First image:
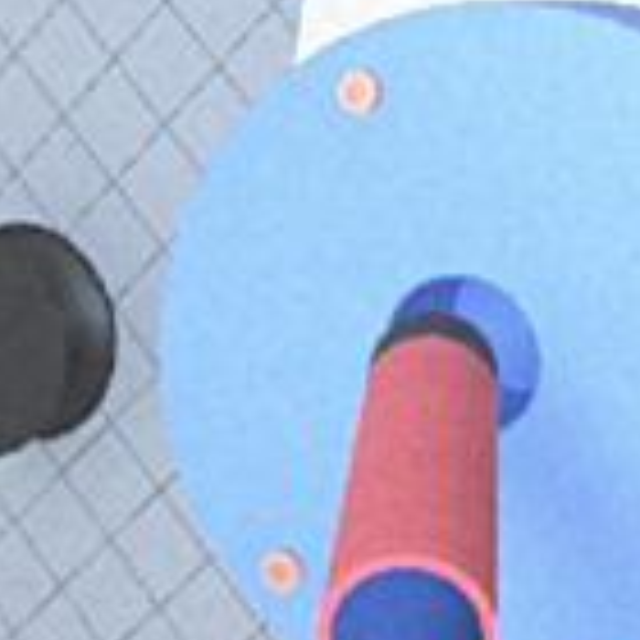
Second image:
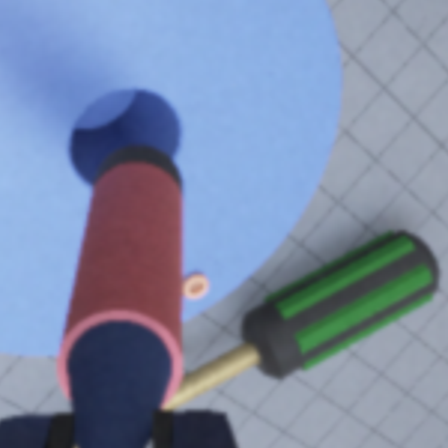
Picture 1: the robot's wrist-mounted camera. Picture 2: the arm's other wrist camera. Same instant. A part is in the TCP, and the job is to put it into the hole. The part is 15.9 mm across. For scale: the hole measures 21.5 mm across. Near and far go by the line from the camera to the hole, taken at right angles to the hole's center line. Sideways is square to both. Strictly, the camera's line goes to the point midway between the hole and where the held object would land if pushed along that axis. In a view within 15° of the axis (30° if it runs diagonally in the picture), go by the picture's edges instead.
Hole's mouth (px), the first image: (458, 358)
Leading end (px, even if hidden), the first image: (433, 369)
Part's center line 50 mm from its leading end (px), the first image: (413, 567)
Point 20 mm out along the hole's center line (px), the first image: (400, 393)
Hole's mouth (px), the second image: (126, 142)
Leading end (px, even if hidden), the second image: (138, 185)
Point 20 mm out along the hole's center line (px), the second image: (159, 194)
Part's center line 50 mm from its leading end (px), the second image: (124, 320)
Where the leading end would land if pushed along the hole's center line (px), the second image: (118, 151)
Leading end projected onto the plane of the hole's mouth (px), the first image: (470, 347)
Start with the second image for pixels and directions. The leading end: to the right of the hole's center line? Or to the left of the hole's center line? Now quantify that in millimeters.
Left, 2.1 mm
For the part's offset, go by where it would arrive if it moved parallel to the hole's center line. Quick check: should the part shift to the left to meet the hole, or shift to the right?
It should shift to the right.
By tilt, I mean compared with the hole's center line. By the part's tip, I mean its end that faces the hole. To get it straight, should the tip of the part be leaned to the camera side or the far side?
Lean it 17° to the camera side.
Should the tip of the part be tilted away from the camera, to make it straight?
No
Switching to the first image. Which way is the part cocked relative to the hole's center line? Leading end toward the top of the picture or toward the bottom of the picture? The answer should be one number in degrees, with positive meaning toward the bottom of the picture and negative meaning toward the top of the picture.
-18
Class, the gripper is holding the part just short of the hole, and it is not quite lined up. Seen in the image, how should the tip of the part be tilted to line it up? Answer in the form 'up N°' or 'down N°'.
down 18°
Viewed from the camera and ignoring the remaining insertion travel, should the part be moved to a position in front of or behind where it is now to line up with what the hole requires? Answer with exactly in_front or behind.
behind
